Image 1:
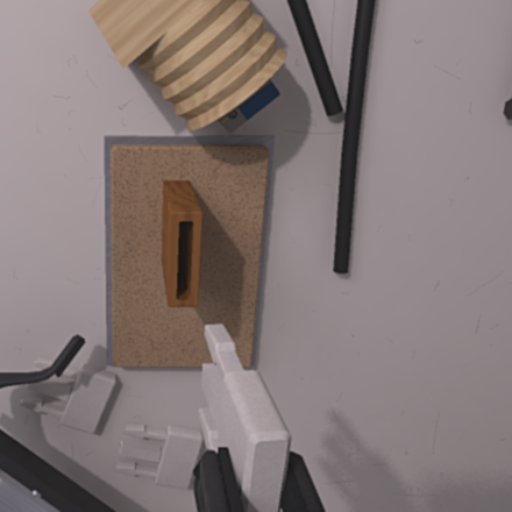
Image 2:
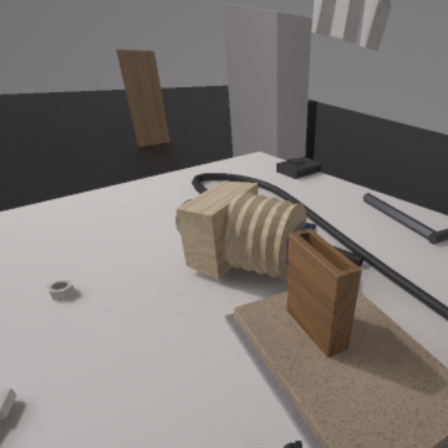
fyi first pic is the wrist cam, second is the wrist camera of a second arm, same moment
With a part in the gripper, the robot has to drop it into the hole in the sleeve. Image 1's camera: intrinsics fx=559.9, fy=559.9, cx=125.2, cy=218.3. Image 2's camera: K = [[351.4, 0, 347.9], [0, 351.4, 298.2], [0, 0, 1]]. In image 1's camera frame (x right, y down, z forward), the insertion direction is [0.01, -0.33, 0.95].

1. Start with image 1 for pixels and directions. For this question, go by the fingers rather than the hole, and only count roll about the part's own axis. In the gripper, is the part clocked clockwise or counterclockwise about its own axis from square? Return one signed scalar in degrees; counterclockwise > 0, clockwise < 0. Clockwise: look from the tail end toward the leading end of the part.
0
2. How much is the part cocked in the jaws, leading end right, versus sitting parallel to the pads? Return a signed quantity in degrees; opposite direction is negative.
-6
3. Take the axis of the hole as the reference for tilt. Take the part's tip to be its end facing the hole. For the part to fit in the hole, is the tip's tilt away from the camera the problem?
No
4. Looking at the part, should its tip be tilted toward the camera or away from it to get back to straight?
away
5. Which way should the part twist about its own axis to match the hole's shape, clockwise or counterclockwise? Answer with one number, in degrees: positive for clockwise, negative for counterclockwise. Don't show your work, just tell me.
0
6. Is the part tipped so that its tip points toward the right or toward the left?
Its tip points toward the left.
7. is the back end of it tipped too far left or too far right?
right
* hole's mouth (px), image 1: [184, 261]
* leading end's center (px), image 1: [210, 372]
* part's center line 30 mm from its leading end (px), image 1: [247, 471]
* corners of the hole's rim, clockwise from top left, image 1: [178, 220], [193, 220], [190, 300], [176, 300]
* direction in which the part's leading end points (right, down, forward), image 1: [-0.09, -0.37, 0.93]
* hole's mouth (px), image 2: [323, 250]
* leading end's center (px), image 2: [342, 41]
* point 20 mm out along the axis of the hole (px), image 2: [328, 201]
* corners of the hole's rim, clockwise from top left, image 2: [298, 234], [308, 232], [351, 267], [340, 271]
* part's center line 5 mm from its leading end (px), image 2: [346, 18]
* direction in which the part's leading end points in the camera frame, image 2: [-0.23, 0.79, 0.58]
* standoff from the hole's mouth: 66.1 mm
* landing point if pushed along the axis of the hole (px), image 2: [323, 250]
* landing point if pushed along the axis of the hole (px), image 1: [184, 261]
